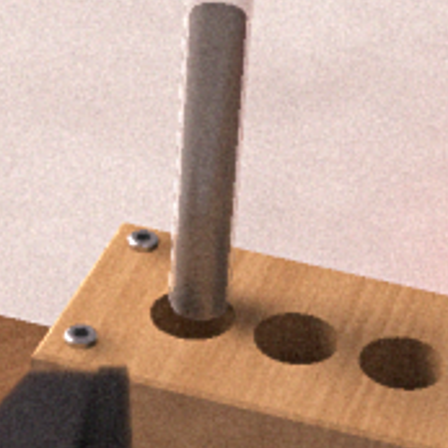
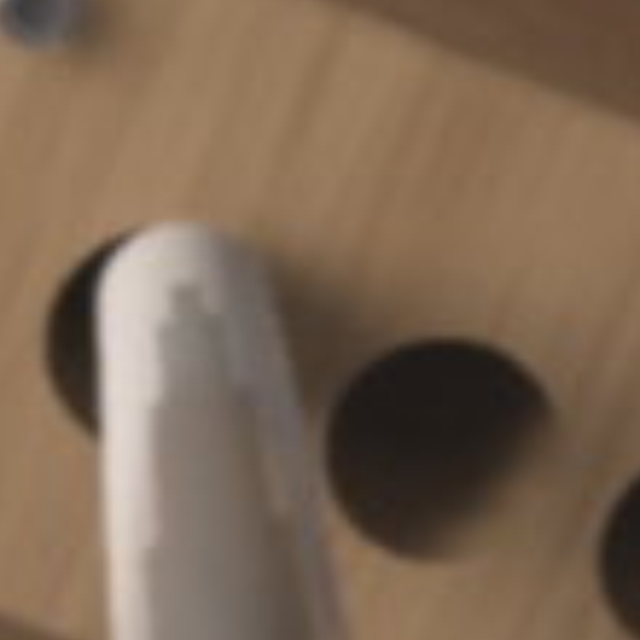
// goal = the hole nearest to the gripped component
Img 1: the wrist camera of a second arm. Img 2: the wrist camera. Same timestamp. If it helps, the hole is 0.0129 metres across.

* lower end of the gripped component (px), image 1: [199, 304]
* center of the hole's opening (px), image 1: [192, 314]
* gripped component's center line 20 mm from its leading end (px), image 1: [206, 191]
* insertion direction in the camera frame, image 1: [-0.09, 0.84, 0.54]
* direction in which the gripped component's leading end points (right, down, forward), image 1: [-0.09, 0.84, 0.53]
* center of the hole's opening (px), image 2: [164, 344]
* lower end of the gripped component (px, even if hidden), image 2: [186, 303]
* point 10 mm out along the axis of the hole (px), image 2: [169, 398]
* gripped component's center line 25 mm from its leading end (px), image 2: [204, 440]
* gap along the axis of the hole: 0.2 mm
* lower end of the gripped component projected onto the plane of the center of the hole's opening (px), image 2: [185, 302]
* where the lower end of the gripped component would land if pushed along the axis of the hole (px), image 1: [199, 305]

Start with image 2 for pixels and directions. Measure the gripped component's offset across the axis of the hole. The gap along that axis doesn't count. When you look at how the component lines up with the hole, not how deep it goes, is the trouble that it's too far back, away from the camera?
No

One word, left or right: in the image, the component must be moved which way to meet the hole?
left

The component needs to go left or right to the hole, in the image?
Left

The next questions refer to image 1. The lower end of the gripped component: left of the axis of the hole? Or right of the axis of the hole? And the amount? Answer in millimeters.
0.9 mm right

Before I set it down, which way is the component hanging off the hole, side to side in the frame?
Right

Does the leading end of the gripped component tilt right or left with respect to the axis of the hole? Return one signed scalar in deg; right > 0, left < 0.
0

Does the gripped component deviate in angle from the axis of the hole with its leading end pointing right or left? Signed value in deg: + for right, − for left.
0
